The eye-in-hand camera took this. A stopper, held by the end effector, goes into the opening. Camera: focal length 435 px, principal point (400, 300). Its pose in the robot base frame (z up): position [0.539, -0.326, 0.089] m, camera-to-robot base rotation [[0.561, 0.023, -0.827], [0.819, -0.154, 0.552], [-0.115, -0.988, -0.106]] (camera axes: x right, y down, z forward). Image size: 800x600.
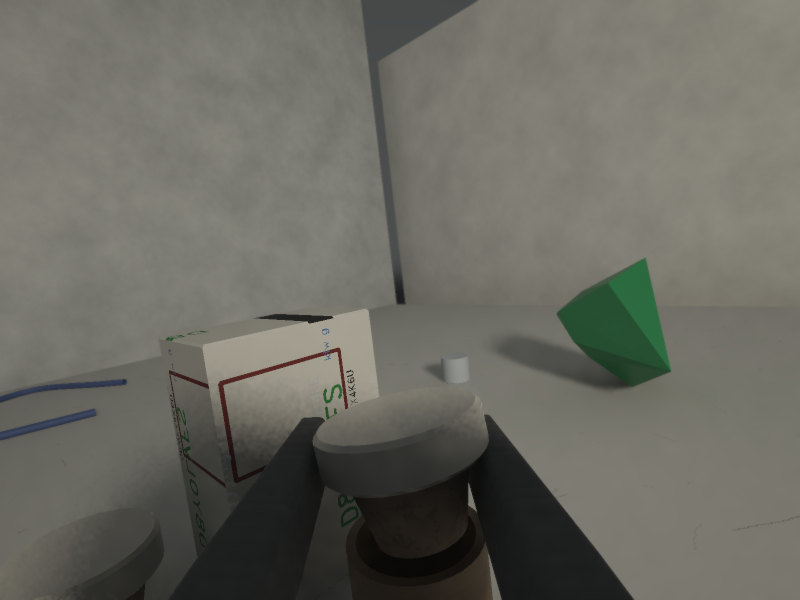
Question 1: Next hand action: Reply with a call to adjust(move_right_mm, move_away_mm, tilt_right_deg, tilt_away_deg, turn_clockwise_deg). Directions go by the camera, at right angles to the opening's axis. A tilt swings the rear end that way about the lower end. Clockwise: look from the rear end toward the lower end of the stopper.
adjust(-1.5, 2.0, 6, -4, 0)
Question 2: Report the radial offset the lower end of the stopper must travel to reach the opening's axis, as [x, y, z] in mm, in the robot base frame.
[-2.5, -0.2, 0.0]
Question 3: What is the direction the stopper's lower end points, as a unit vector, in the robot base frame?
[0.12, 0.04, -0.99]
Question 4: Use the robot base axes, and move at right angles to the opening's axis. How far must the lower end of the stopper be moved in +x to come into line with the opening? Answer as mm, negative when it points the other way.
-3
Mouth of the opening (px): (415, 533)
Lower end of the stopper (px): (422, 527)
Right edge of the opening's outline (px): (474, 525)
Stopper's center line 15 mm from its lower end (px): (406, 459)
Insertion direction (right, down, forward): [0.11, 0.99, 0.11]
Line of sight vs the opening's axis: 56°
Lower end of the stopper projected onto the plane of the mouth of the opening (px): (423, 538)
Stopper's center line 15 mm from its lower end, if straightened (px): (414, 460)
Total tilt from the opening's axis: 7°
